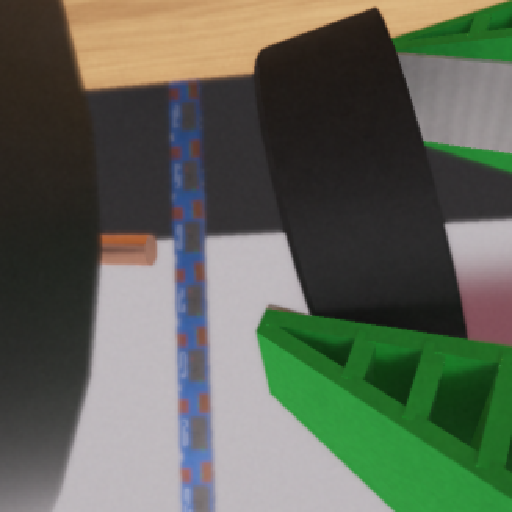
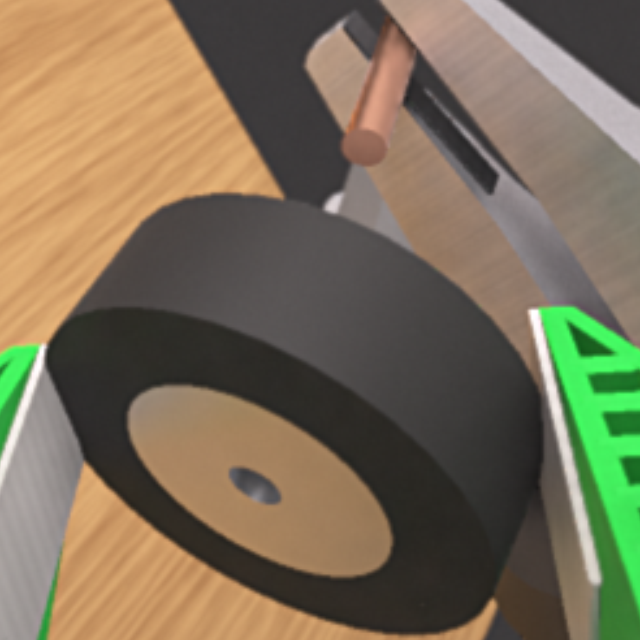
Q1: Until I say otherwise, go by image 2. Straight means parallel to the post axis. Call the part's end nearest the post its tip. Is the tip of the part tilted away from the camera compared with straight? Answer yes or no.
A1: no
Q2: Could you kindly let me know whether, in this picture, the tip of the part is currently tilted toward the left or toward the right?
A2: The tip is tilted toward the right.
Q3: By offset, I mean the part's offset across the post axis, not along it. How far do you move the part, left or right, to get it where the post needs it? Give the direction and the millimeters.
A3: 2.6 mm left
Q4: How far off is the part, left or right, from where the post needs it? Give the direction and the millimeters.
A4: 2.6 mm right
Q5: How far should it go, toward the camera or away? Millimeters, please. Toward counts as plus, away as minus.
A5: +7.0 mm
